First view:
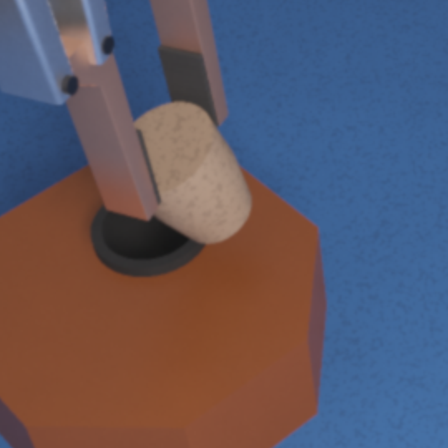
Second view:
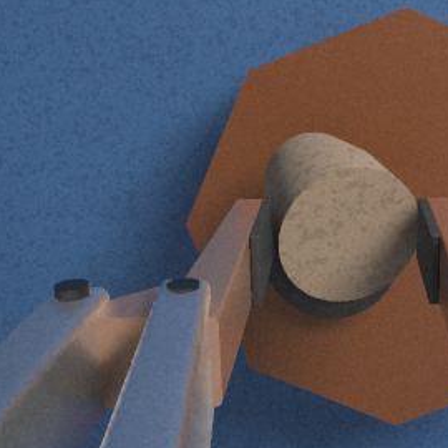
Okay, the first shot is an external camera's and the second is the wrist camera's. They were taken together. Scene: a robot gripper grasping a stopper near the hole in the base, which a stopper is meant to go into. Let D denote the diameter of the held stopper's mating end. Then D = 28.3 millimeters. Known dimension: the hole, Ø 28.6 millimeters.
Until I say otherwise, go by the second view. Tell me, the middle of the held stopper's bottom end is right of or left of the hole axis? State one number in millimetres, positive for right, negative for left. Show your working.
Leading end at (310, 175), hole at (331, 253)
Gap along the axis ≈ 9.4 mm
Pushed straight in, it lands at (311, 168)
Its miss has a component of 19.1 px left
Scale that way ≈ 3.97 px/mm
Offset = 19.1 / 3.97 = 4.8 mm
Final answer: -4.8
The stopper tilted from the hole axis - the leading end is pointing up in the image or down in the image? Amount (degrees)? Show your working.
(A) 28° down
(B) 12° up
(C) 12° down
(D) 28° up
Leading end at (310, 175)
30 mm back along its center line: (347, 231)
If it were straight, that would be at (303, 203)
The difference has a component of 29.6 px down in the image
At about 4.81 px/mm, that's 29.6 / 4.81 = 6.2 mm
Its tail end leans asin(6.2 / 30) = 12° that way, so its leading end points up in the image
Final answer: B
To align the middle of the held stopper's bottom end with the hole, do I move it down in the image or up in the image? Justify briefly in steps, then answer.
Leading end at (310, 175), hole at (331, 253)
Gap along the axis ≈ 9.4 mm
Pushed straight in, it lands at (311, 168)
Its miss has a component of 84.3 px up in the image
Scale that way ≈ 3.87 px/mm
Offset = 84.3 / 3.87 = 21.8 mm
Final answer: down
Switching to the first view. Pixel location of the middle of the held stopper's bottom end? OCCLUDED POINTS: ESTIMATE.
(217, 210)
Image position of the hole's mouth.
(149, 224)
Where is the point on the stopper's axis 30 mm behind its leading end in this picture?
(167, 153)
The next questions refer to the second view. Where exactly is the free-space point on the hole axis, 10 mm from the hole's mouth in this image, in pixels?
(330, 264)
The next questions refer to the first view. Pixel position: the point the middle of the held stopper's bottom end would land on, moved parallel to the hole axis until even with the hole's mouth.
(221, 233)
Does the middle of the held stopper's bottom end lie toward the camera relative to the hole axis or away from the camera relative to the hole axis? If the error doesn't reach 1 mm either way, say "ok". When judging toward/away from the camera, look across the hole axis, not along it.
toward
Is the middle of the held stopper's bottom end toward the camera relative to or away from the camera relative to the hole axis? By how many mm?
toward, 9.9 mm
